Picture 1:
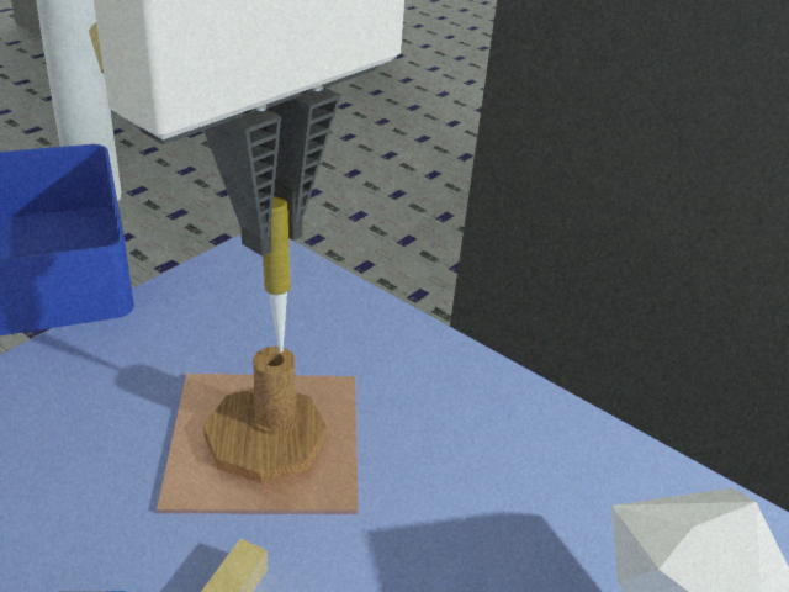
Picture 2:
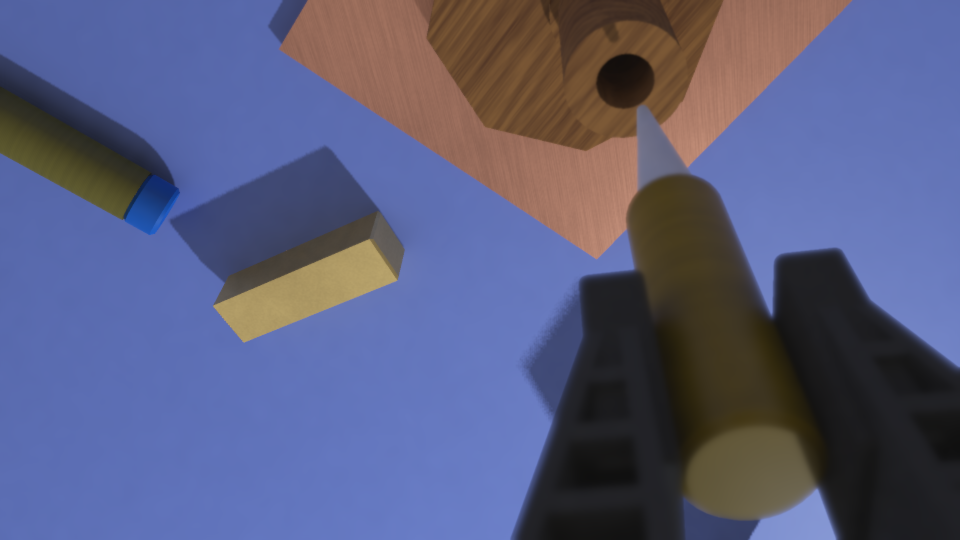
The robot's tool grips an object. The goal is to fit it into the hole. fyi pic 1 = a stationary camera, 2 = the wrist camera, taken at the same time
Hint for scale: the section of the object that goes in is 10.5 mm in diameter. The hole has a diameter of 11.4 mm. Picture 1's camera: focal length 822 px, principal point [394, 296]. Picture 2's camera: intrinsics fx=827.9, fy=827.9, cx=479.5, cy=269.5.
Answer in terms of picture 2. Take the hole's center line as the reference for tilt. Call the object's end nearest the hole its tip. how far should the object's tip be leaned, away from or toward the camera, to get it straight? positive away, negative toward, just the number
-3°

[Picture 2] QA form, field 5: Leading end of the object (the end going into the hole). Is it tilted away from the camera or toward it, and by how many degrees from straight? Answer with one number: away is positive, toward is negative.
3°

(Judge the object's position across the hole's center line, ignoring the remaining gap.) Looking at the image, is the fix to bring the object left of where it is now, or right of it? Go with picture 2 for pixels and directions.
The fix is to bring it left.

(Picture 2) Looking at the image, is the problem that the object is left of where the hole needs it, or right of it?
It's right of it.

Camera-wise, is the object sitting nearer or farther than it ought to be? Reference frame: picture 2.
farther

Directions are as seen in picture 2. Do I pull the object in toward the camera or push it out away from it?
Pull it in toward the camera, 3.5 mm.
